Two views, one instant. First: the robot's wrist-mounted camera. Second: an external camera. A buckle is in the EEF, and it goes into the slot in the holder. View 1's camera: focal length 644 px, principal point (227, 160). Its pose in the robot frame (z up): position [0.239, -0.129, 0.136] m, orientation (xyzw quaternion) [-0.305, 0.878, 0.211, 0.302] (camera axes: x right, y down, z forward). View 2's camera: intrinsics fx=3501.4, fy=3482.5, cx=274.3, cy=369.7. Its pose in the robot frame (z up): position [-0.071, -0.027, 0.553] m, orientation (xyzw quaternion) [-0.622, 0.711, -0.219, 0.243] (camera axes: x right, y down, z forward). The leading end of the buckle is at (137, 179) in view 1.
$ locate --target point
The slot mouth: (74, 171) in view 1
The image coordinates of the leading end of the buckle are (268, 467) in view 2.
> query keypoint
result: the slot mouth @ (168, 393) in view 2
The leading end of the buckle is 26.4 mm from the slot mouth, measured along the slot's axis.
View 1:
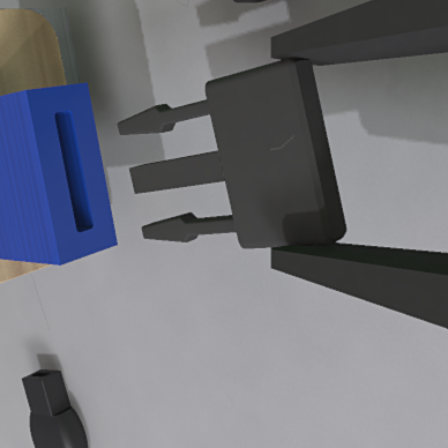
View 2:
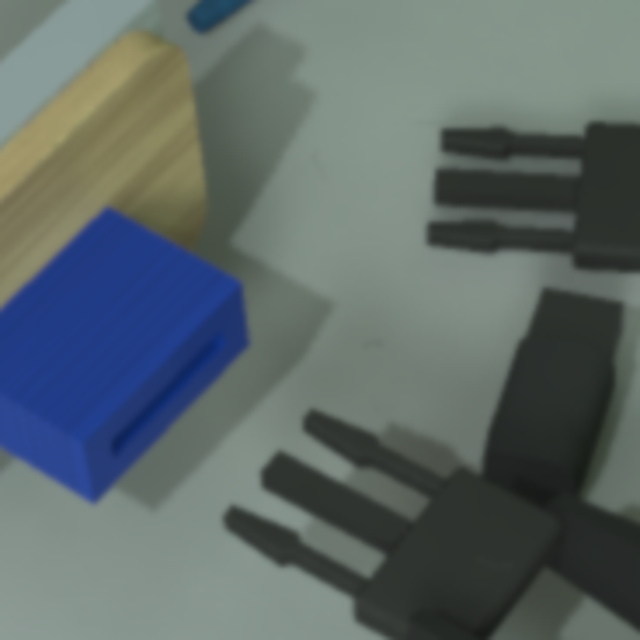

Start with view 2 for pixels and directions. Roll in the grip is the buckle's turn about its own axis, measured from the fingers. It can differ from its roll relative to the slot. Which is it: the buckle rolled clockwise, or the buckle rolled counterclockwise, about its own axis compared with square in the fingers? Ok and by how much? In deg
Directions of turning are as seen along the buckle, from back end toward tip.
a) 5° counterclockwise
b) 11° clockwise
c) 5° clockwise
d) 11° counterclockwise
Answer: d

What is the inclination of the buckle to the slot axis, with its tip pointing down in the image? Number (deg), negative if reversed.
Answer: 2

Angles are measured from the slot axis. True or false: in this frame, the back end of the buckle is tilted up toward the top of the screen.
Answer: True

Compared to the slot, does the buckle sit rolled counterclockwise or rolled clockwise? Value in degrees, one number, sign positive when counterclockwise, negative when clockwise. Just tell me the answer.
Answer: 0

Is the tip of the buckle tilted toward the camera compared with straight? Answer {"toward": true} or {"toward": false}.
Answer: {"toward": true}

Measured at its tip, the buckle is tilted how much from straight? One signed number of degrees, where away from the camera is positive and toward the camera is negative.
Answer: -4°

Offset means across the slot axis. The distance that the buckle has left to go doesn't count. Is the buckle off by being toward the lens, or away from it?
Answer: Toward the lens, 2 mm.
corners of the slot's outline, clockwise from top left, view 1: (53, 112), (71, 109), (94, 227), (77, 233)
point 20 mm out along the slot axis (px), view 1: (120, 168)
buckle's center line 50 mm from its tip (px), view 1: (308, 151)
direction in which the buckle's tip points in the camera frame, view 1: [-0.75, 0.13, 0.65]
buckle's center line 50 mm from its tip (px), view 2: (499, 591)
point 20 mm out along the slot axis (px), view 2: (251, 442)
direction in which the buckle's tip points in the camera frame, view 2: [-0.82, -0.44, 0.36]
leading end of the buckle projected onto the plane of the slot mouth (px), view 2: (158, 402)
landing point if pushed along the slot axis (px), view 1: (75, 182)

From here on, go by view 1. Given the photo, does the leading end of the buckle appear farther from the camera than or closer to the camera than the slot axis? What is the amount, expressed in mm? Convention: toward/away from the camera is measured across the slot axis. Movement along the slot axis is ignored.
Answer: 0 mm

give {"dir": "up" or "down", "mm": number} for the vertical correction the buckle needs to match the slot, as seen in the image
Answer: {"dir": "up", "mm": 3}

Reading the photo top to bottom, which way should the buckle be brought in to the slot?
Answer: Toward the top
